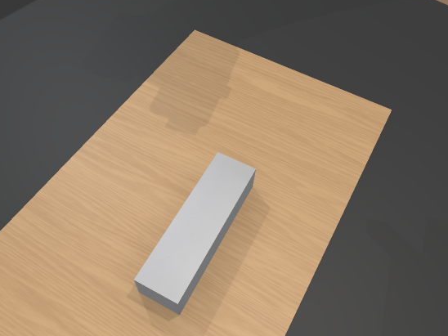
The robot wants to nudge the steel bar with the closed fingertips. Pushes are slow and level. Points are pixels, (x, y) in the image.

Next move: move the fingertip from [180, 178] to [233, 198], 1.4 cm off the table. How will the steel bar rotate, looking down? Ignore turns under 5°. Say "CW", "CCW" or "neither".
CW

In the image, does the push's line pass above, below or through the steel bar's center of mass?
Above it

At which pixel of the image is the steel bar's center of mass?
[200, 227]

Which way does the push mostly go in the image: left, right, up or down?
right
